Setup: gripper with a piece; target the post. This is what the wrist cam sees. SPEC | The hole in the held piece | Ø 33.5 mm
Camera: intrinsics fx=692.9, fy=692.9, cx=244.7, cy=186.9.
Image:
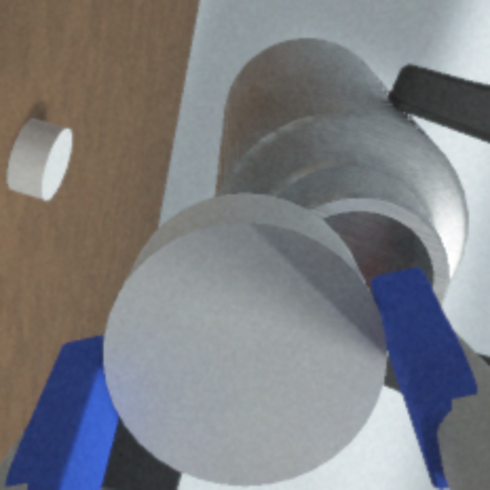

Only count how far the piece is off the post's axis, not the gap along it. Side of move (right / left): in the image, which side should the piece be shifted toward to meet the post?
Right

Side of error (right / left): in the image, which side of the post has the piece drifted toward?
Left

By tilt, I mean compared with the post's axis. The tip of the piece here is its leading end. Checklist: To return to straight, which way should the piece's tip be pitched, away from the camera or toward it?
The tip should be pitched 9.0° toward the camera.

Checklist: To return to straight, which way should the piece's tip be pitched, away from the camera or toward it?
The tip should be pitched 9.0° toward the camera.
